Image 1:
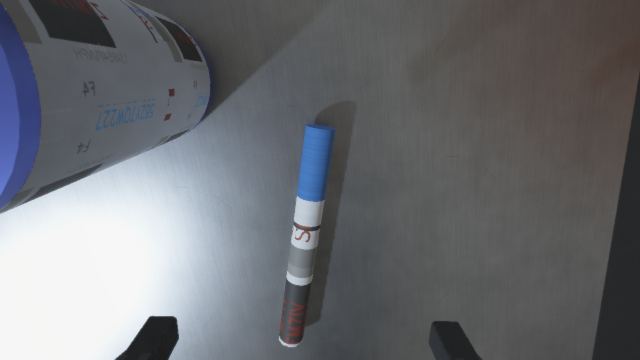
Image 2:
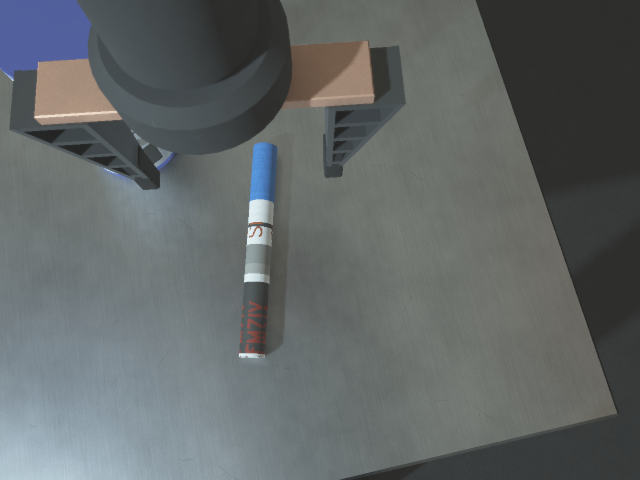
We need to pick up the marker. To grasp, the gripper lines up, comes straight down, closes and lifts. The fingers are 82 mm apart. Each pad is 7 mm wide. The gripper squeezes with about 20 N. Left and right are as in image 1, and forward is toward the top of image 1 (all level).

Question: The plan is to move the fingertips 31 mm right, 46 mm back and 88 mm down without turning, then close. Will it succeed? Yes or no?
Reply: No
